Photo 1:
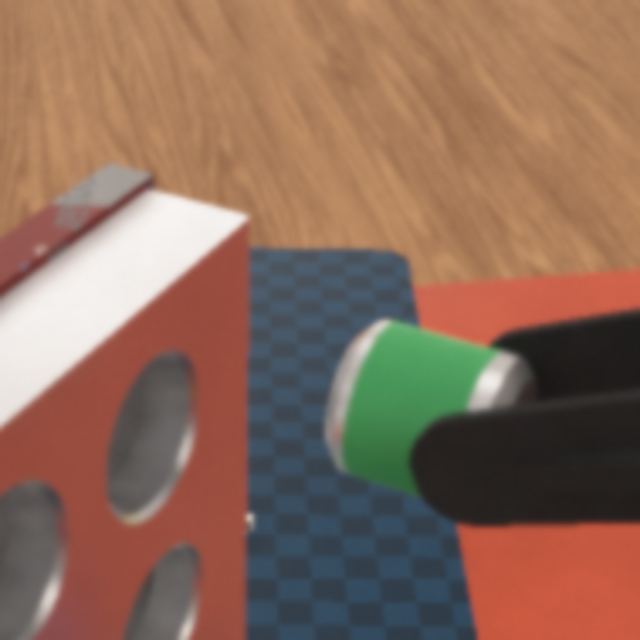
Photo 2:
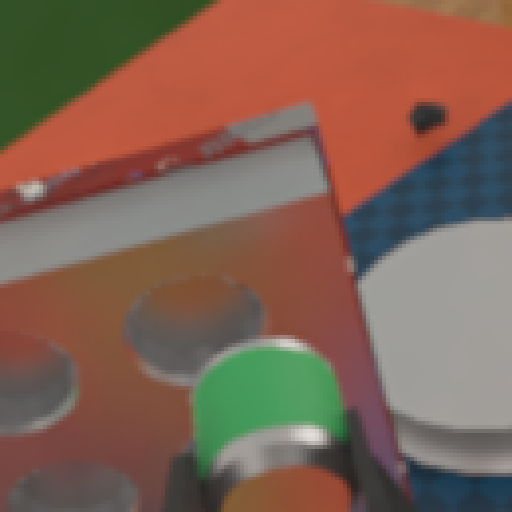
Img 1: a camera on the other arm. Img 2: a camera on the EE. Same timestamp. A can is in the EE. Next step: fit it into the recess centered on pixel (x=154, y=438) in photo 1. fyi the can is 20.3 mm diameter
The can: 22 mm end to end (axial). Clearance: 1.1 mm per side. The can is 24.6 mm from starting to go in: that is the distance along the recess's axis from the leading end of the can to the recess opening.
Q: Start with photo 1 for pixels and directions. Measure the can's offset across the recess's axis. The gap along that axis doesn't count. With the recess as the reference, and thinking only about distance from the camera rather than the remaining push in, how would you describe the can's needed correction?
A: Closer to the camera
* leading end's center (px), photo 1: (352, 392)
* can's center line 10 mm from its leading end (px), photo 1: (422, 413)
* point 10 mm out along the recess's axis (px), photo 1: (218, 459)
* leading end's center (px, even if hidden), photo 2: (261, 382)
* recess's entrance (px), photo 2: (196, 332)
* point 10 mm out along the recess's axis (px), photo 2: (202, 374)
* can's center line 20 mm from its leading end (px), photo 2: (282, 493)
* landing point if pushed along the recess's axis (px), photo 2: (240, 274)
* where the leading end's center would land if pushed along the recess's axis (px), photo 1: (190, 343)
